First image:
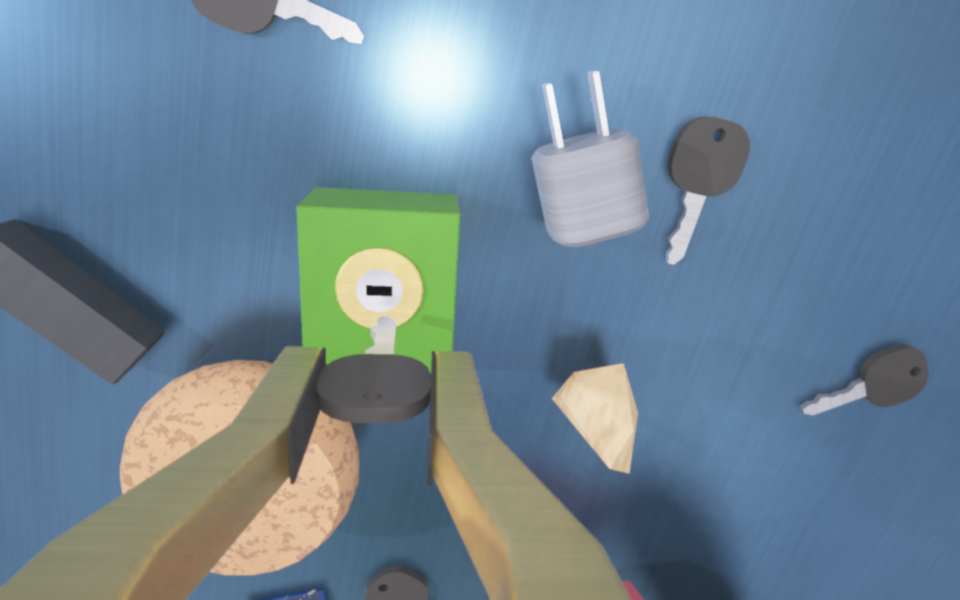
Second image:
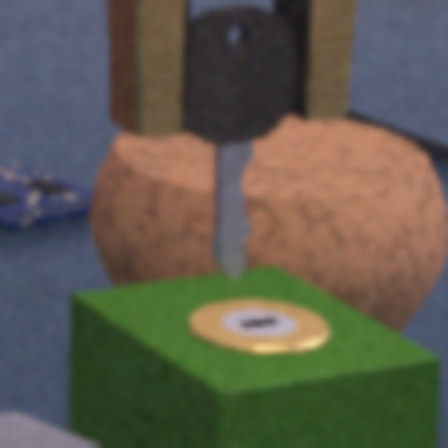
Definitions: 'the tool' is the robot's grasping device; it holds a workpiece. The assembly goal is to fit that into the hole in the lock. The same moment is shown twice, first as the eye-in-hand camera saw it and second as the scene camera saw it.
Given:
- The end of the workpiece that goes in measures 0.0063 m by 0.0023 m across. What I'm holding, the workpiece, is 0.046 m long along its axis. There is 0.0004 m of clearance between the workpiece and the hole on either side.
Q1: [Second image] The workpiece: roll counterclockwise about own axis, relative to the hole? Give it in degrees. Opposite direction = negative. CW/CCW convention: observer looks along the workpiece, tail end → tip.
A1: 0
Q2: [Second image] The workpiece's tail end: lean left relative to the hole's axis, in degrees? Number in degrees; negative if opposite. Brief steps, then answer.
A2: Tip at (232,275)
30 mm back along its center line: (233,101)
If it were straight, that would be at (237,100)
The difference has a component of 3.6 px left
At about 5.98 px/mm, that's 3.6 / 5.98 = 0.6 mm
Its tail end leans asin(0.6 / 30) = 1° that way, so its tip points right
Final answer: 1
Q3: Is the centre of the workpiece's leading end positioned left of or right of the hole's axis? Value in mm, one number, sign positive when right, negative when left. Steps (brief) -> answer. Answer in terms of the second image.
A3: Tip at (232,275), hole at (259,323)
Gap along the axis ≈ 6.6 mm
Pushed straight in, it lands at (231,313)
Its miss has a component of 27.8 px left
Scale that way ≈ 5.98 px/mm
Offset = 27.8 / 5.98 = 4.6 mm
Final answer: -4.6
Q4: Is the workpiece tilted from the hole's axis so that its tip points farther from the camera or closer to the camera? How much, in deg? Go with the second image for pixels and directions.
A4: farther, 1 degree
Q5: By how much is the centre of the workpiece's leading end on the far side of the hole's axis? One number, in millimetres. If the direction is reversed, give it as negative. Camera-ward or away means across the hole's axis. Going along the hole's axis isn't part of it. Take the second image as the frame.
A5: 3.8
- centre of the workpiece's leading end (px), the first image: (384,320)
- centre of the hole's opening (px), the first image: (379,290)
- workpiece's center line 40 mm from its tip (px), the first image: (373,399)
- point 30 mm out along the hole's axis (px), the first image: (367,337)
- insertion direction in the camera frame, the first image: [-0.07, -0.36, 0.93]
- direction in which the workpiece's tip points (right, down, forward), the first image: [-0.10, -0.36, 0.93]
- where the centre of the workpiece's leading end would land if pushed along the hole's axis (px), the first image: (386,310)
